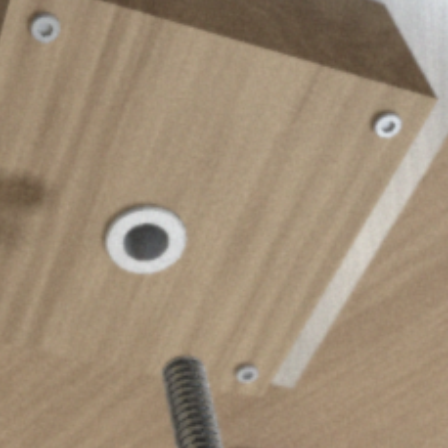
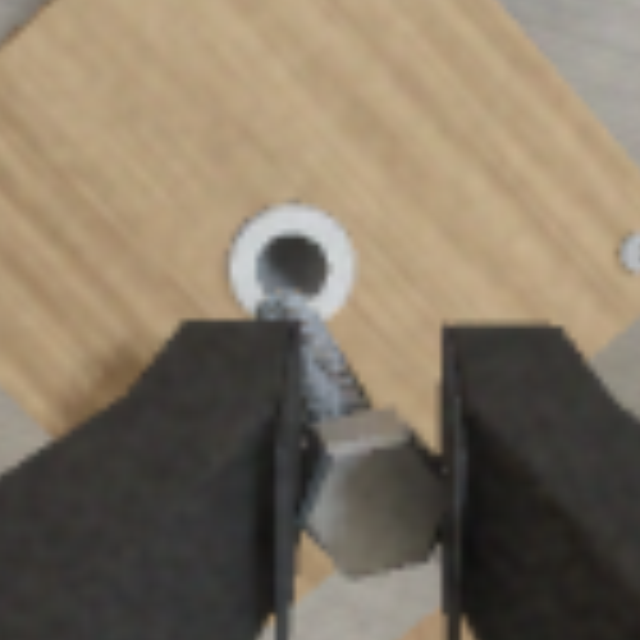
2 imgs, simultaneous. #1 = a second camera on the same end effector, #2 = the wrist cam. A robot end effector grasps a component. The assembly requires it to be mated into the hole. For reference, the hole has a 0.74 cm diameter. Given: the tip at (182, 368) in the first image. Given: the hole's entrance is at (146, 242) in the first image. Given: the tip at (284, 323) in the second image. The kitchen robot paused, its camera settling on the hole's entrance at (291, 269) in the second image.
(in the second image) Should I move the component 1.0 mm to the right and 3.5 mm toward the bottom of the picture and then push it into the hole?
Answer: Not yet. Swing the component's rear end 7° to the left, pivoting on its tip. Then make that move, and guide it straight in.
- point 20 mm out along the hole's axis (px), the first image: (155, 324)
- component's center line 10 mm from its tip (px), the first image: (195, 426)
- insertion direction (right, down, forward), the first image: [-0.03, -0.68, 0.73]
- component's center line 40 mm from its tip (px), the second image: (368, 487)
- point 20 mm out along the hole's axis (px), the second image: (294, 323)
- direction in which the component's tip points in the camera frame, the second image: [-0.19, -0.30, 0.94]
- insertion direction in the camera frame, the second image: [-0.06, -0.30, 0.95]
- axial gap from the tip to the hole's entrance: 32.5 mm
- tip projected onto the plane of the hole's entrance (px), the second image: (281, 234)
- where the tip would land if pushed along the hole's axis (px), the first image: (162, 228)
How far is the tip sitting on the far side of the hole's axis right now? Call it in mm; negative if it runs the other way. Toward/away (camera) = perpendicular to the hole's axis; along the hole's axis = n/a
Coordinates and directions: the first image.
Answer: -2.3
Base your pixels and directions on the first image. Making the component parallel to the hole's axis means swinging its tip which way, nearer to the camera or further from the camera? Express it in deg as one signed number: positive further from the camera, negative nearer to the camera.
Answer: 7
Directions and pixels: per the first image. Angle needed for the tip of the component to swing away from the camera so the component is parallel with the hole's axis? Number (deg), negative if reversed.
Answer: 7
